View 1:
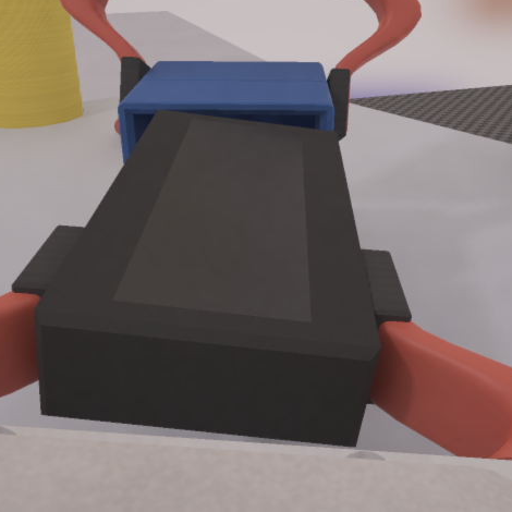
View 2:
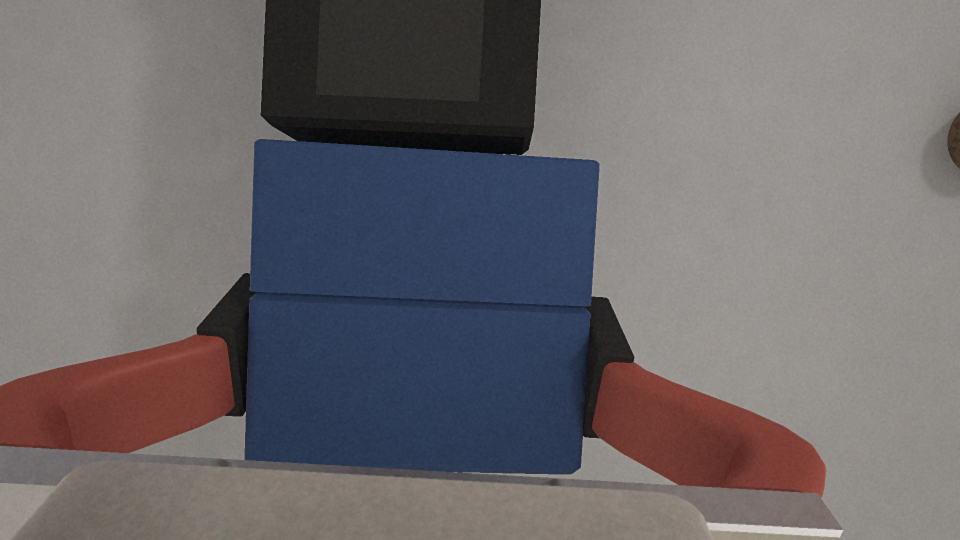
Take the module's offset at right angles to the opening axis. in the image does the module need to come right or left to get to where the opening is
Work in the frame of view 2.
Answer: right
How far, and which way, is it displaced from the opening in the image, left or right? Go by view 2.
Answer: 4.9 mm left
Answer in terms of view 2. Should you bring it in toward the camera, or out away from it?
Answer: Out away from it
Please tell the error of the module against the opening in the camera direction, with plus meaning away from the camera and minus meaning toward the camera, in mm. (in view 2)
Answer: -2.0 mm
